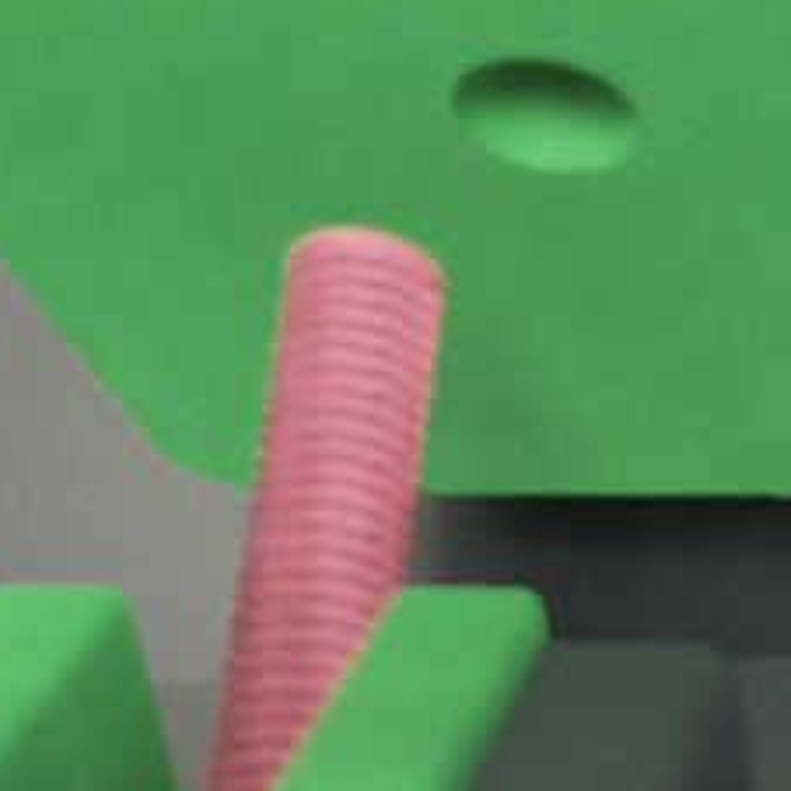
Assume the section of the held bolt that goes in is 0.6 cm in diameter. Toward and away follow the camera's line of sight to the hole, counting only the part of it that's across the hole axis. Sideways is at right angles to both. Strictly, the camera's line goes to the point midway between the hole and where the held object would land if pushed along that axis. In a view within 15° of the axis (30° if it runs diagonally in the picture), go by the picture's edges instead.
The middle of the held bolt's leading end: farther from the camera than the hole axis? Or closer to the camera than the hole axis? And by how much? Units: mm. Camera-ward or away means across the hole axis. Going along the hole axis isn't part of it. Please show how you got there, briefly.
Tip at (367, 268), hole at (547, 115)
Gap along the axis ≈ 6.5 mm
Pushed straight in, it lands at (387, 131)
Its miss has a component of 48.4 px farther from the camera
Scale that way ≈ 14.14 px/mm
Offset = 48.4 / 14.14 = 3.4 mm
Final answer: 3.4 mm farther

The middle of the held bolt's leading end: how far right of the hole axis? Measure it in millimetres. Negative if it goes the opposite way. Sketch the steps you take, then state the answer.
Tip at (367, 268), hole at (547, 115)
Gap along the axis ≈ 6.5 mm
Pushed straight in, it lands at (387, 131)
Its miss has a component of 156.8 px left
Scale that way ≈ 26.16 px/mm
Offset = 156.8 / 26.16 = 6.0 mm
Final answer: -6.0

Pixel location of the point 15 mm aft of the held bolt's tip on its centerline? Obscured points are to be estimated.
(316, 611)

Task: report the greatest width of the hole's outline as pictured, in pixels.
194

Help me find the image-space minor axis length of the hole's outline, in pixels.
107

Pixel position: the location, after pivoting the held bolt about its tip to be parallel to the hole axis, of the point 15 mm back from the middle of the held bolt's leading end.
(316, 611)
